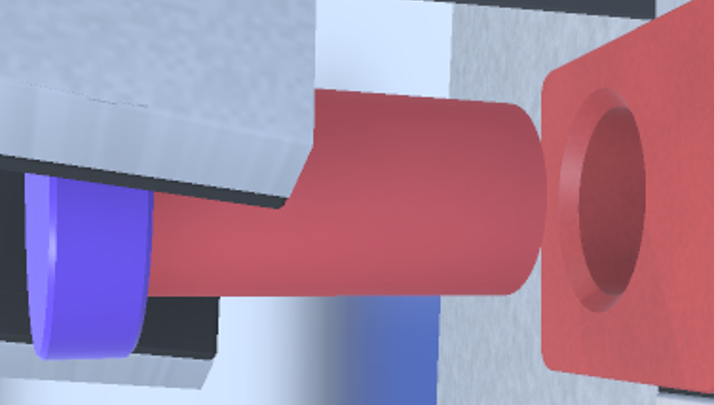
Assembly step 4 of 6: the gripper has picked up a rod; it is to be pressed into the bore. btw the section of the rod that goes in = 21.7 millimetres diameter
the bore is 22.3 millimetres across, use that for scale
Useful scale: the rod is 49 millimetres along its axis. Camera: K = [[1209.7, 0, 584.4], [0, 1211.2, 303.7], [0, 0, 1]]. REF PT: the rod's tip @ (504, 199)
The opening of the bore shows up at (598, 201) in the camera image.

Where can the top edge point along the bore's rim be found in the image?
(601, 105)
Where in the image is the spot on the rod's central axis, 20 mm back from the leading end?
(332, 193)
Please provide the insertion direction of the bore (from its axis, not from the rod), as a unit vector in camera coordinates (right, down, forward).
[0.93, 0.00, 0.38]
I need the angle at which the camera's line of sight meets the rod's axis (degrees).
66°
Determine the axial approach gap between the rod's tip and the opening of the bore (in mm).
12 mm
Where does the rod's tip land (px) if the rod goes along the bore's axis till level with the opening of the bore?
(598, 203)
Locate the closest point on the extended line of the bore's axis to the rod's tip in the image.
(504, 197)
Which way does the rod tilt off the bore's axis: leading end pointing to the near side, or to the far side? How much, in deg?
far side, 6°
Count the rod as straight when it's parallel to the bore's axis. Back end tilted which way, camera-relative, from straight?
Toward the camera.
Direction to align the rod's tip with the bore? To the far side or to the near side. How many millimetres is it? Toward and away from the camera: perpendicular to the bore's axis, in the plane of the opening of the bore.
0 mm
